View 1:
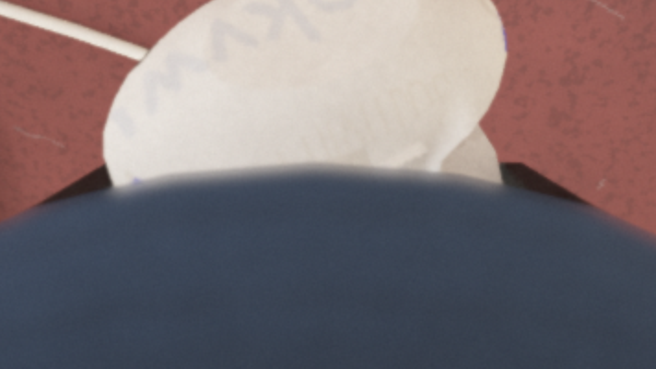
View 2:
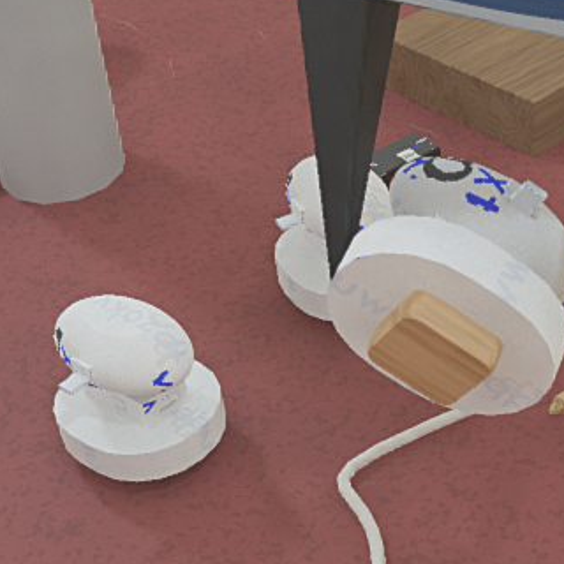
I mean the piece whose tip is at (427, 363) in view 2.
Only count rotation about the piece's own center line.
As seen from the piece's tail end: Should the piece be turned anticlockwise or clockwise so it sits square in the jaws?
Clockwise
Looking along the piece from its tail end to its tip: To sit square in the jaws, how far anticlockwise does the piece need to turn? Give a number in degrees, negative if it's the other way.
-31
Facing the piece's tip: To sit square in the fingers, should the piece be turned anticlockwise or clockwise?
Anticlockwise
